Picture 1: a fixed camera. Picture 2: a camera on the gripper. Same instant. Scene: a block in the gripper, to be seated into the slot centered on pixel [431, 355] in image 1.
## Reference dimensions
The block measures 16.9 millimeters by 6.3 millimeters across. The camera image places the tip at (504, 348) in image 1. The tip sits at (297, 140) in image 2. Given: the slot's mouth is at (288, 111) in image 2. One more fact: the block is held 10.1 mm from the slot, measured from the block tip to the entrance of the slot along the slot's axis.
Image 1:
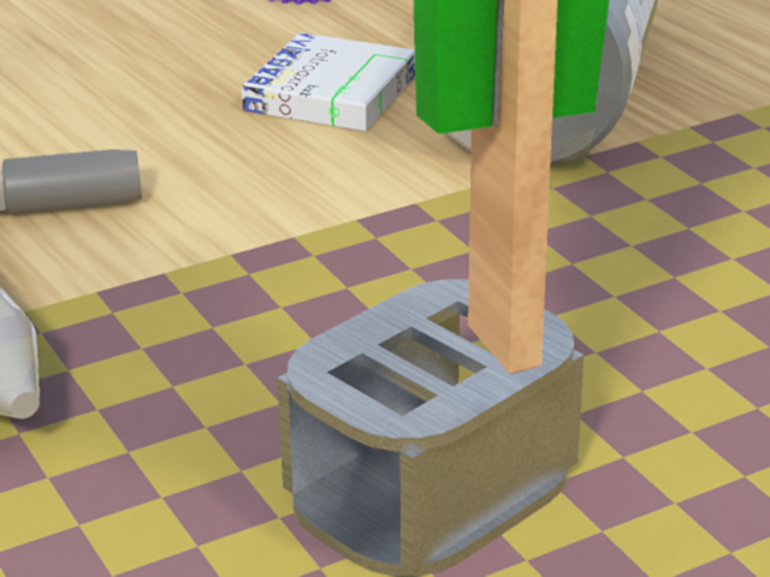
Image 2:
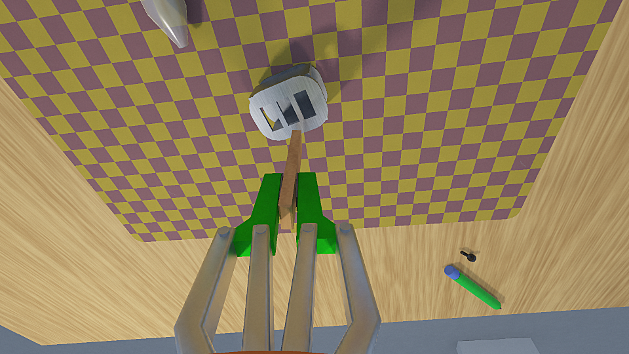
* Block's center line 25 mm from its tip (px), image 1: (507, 226)
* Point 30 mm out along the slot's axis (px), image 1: (432, 215)
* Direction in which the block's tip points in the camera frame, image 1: [0.01, 0.85, 0.52]
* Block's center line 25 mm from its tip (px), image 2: (294, 159)
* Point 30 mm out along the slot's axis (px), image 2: (283, 131)
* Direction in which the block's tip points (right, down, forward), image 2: [0.03, -0.60, 0.80]
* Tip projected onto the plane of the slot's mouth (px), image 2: (298, 133)
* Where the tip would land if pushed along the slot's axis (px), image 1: (502, 395)
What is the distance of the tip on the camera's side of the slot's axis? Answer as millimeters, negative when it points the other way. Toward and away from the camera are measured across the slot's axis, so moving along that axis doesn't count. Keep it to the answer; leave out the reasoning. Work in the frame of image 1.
12.6
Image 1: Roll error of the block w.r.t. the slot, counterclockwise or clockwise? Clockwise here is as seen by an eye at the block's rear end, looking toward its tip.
Clockwise
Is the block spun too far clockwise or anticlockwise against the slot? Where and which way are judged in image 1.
clockwise
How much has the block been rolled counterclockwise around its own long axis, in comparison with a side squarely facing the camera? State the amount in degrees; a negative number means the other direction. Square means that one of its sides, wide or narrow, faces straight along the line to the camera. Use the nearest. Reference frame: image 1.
26.6
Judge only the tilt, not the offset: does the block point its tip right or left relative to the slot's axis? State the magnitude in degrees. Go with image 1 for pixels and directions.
0.0°
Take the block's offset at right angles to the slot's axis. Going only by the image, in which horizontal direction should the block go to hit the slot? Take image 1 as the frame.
Leftward
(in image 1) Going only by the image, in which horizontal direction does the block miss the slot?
Rightward
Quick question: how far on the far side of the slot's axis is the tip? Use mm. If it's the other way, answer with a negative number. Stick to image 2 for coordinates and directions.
15.1
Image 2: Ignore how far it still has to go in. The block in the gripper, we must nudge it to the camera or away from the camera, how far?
To the camera, 15.1 mm.
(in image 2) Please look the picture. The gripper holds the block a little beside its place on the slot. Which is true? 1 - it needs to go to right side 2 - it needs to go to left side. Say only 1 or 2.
2
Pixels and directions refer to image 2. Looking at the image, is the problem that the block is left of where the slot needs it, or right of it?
It's right of it.
